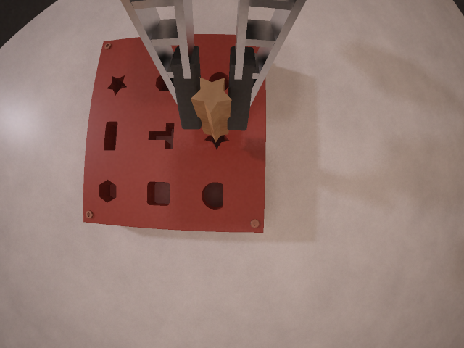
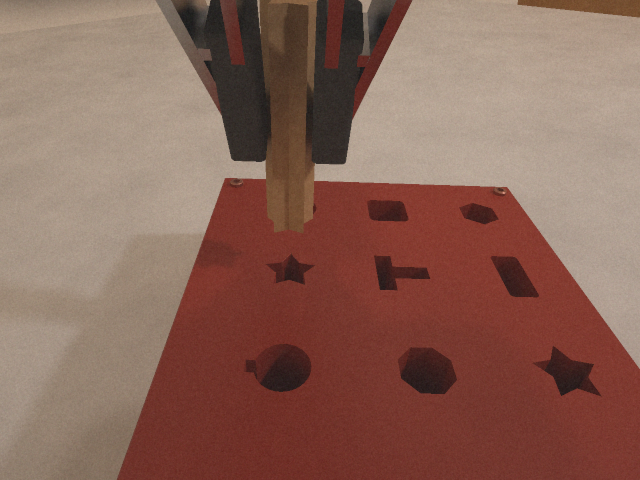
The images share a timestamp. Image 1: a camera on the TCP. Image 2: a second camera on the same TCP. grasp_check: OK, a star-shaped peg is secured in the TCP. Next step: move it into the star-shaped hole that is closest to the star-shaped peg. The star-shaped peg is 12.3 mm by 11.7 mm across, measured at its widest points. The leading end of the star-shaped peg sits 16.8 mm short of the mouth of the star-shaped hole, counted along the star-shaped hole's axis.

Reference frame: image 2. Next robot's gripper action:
It's lined up and straight, so guide it straight in.
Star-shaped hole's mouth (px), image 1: [217, 136]
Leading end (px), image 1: [216, 129]
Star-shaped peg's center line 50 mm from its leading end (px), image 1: [211, 95]
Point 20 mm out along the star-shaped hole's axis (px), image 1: [216, 128]
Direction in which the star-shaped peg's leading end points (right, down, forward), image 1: [-0.03, 0.04, 1.00]
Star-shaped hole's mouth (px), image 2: [289, 269]
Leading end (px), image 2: [289, 221]
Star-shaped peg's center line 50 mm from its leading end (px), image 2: [289, 13]
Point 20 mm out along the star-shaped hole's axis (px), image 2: [289, 211]
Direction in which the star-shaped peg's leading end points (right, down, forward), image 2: [-0.04, 0.81, 0.59]
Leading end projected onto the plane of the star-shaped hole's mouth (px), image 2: [289, 269]
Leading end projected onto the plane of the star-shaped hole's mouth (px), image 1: [217, 136]
